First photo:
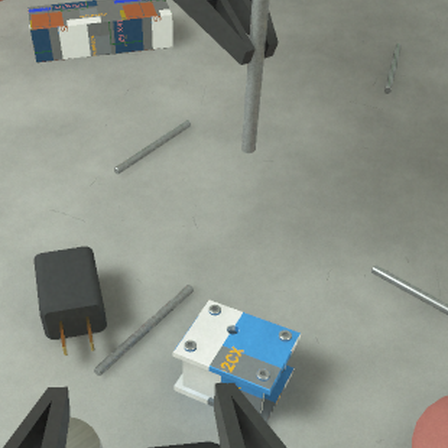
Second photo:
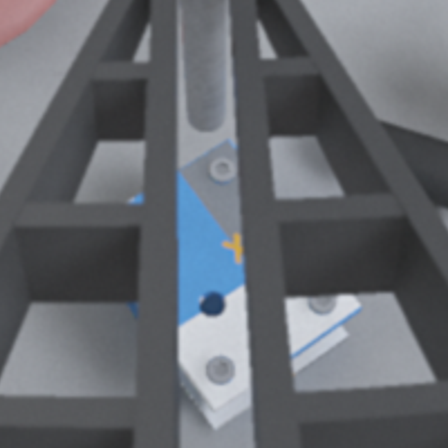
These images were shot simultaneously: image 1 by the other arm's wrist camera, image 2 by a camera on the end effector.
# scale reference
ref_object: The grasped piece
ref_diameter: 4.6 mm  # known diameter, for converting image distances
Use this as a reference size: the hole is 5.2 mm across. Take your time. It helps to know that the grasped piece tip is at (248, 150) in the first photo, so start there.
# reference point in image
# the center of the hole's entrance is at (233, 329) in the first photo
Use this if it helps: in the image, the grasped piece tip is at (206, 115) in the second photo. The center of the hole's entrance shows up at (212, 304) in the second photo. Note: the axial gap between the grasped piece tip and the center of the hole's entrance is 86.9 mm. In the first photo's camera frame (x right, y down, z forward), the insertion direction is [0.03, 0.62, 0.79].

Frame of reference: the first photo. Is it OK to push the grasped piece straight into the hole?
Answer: Yes. It's lined up and straight, so guide it straight in.
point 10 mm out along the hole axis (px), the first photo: (234, 313)
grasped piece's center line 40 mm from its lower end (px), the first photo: (259, 17)
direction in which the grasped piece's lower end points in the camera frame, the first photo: [0.03, 0.62, 0.79]
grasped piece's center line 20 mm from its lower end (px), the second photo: (204, 32)
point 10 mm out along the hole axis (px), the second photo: (211, 290)
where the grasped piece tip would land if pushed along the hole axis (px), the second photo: (212, 303)
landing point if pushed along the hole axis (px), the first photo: (232, 329)
